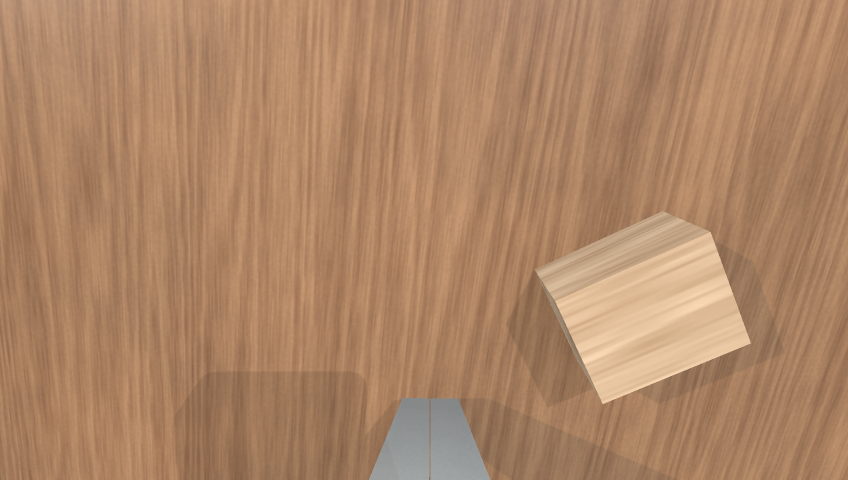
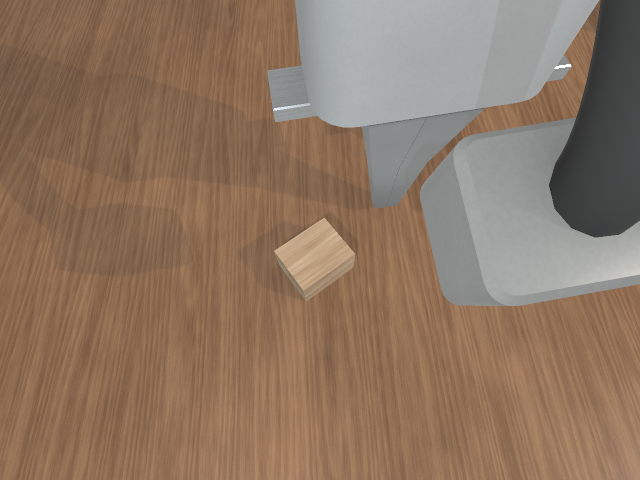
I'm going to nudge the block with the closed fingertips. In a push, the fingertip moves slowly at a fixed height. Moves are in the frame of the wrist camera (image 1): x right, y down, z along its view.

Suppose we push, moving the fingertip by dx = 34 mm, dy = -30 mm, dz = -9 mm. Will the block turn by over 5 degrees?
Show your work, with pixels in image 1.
The push goes from (430, 410) to (592, 283).
In image 1, it goes mostly right.
The center of mass is at (633, 303). Projected to the push's height, it's at (627, 297).
The push's line passes above the center of mass.
Pushing right, above the center of mass, turns it clockwise.
Answer: Yes.
